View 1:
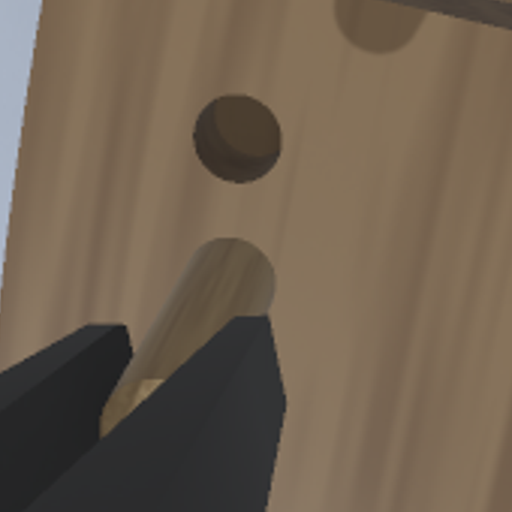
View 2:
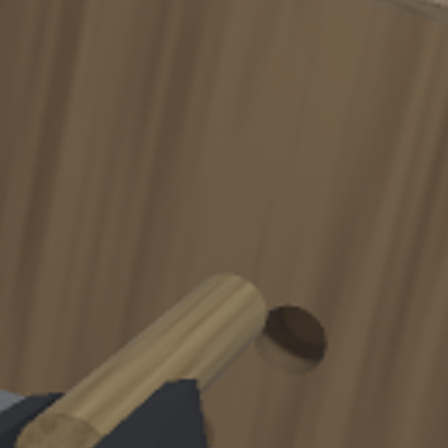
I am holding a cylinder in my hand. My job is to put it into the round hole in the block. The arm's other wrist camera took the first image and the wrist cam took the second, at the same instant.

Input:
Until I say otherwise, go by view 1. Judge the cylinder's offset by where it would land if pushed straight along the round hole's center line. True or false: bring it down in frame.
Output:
False
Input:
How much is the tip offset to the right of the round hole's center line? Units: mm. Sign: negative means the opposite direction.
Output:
1.4
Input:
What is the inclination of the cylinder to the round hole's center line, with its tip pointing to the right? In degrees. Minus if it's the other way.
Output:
-2
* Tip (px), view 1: (230, 281)
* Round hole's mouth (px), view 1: (237, 139)
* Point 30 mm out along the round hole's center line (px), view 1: (168, 231)
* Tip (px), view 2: (229, 310)
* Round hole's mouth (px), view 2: (290, 340)
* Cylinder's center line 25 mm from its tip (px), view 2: (113, 418)
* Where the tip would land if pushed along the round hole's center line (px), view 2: (275, 266)
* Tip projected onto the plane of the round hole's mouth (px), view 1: (258, 230)
